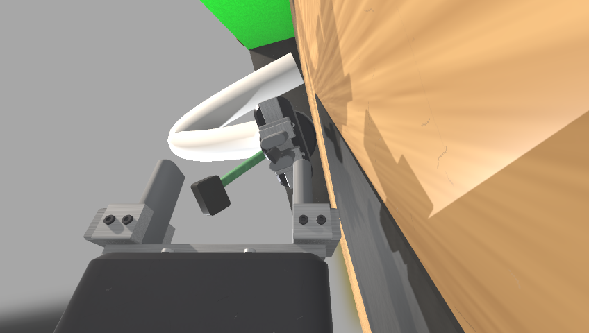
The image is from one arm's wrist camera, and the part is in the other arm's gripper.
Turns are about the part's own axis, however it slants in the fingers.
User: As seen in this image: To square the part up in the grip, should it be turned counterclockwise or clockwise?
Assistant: Clockwise

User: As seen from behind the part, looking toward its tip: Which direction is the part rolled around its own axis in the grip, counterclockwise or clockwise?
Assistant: Clockwise

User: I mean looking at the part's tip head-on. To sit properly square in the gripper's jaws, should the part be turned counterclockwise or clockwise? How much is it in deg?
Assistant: Clockwise, 22°

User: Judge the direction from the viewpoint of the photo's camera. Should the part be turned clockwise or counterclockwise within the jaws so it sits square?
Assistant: Clockwise
